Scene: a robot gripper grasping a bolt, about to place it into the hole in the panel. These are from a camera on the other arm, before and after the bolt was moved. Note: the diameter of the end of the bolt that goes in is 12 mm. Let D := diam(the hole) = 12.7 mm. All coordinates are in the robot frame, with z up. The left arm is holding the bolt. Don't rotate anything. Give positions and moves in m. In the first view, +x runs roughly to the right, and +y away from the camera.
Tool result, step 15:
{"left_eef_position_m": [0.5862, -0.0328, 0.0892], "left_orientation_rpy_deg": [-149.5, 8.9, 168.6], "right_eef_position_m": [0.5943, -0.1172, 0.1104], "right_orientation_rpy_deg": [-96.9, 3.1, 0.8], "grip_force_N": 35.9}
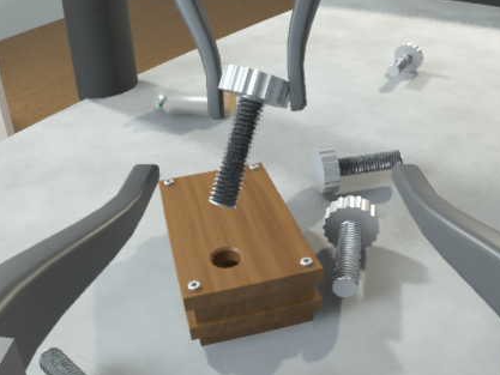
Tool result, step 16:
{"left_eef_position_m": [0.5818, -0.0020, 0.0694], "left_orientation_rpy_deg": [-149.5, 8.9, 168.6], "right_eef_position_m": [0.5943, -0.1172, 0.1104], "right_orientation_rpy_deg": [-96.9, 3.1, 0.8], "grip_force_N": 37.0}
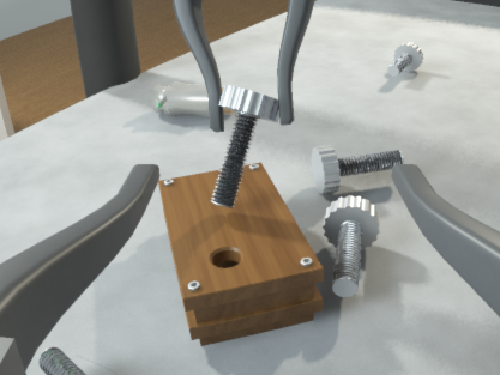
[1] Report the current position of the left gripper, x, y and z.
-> [0.5818, -0.0020, 0.0694]
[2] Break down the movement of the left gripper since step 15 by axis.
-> [-0.0044, 0.0308, -0.0198]
